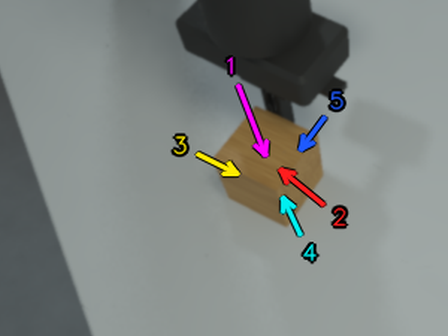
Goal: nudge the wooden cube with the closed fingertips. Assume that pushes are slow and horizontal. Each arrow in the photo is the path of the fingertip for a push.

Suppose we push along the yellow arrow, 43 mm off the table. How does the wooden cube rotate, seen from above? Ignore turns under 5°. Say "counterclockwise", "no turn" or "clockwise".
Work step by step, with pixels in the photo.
The push goes from (198, 154) to (236, 173).
In the photo, it goes mostly right.
The center of mass is at (271, 167). Projected to the push's height, it's at (267, 154).
The push's line passes below the center of mass.
Pushing right, below the center of mass, turns it counterclockwise.
Answer: counterclockwise
